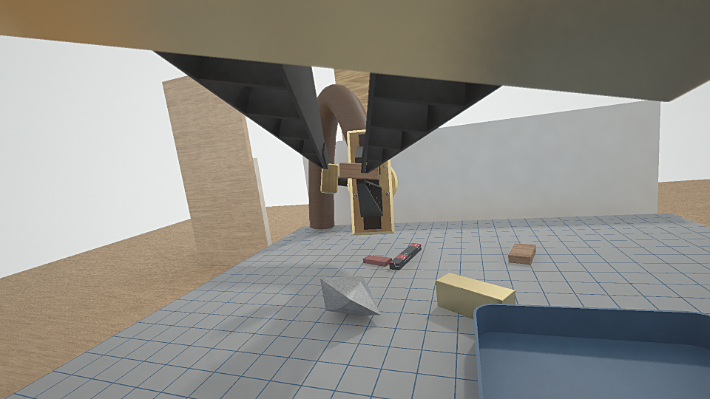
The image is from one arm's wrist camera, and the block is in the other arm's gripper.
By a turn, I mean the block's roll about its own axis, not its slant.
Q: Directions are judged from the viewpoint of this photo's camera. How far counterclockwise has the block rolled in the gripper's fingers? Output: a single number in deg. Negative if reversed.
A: -6.0
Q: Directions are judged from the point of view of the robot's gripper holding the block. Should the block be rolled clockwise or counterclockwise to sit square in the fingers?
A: clockwise
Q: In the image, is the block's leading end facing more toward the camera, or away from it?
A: toward
